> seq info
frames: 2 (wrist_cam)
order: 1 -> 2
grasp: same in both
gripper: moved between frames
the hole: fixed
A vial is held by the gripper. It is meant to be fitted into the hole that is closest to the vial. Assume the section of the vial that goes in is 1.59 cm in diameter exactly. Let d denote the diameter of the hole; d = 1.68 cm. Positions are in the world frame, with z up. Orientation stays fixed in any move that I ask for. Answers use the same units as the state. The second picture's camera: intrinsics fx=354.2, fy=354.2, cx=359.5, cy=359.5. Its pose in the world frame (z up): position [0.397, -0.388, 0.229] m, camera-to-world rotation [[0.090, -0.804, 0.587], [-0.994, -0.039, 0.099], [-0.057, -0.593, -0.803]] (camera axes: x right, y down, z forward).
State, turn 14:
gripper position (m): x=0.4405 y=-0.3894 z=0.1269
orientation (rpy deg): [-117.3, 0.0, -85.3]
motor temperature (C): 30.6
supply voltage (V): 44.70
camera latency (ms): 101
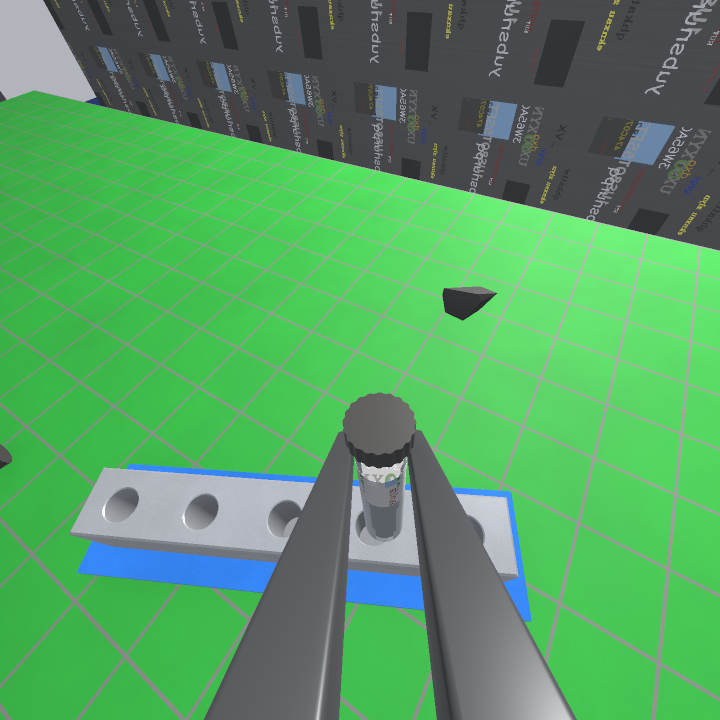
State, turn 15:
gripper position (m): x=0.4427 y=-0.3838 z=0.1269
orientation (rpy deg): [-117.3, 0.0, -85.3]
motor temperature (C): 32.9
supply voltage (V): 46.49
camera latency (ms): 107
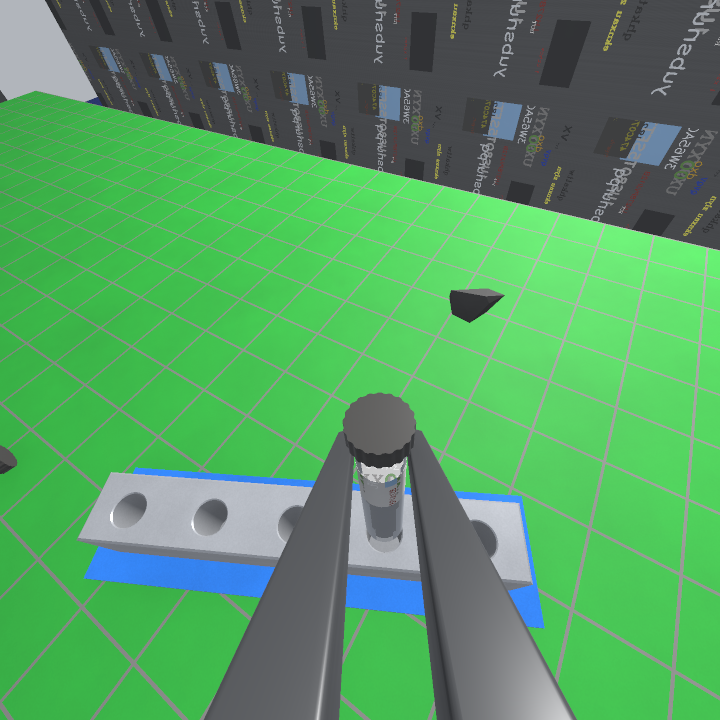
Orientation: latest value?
[-117.3, 0.0, -85.3]
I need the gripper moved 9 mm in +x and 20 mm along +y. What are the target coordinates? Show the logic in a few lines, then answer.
Now at x=0.4427 y=-0.3838 z=0.1269
Move by x=0.0090 y=0.0200 z=0.0000
x: 0.4427 + 0.0090 = 0.4517
y: -0.3838 + 0.0200 = -0.3638
z: 0.1269 + 0.0000 = 0.1269
Answer: x=0.4517 y=-0.3638 z=0.1269
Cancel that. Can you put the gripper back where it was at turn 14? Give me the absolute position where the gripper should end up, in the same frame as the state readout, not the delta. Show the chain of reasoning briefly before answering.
Now at x=0.4427 y=-0.3838 z=0.1269
Move by x=-0.0022 y=-0.0056 z=0.0000
x: 0.4427 - 0.0022 = 0.4405
y: -0.3838 - 0.0056 = -0.3894
z: 0.1269 + 0.0000 = 0.1269
Answer: x=0.4405 y=-0.3894 z=0.1269
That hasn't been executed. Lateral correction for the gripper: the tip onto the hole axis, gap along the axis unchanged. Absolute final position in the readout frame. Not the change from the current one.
x=0.4428 y=-0.3838 z=0.1269
